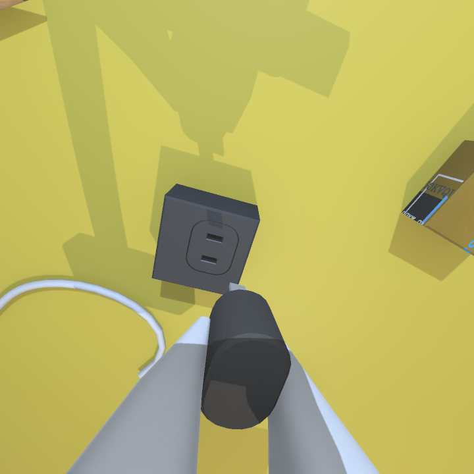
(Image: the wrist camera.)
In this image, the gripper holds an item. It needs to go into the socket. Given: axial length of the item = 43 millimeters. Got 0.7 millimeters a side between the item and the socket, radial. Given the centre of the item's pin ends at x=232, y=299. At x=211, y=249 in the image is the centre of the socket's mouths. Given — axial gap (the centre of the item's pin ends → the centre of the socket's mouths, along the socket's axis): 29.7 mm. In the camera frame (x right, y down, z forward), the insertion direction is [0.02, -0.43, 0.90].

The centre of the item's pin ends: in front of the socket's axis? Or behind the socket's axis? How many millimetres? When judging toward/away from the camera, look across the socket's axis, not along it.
5.6 mm behind
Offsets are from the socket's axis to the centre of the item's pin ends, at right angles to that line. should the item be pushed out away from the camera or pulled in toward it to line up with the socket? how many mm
pulled in toward the camera, 5.6 mm
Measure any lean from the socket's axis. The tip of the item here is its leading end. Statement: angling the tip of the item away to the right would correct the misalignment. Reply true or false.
true
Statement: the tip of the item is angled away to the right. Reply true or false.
false
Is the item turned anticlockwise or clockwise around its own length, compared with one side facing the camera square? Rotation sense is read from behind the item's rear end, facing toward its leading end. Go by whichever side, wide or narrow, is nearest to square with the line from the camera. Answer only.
Clockwise
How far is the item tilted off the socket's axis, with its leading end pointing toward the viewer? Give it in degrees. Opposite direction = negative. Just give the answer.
-12
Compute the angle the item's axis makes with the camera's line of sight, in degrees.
29
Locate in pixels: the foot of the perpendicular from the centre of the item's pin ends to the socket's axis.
x=203, y=284
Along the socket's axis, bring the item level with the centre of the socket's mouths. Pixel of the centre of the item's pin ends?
x=234, y=261
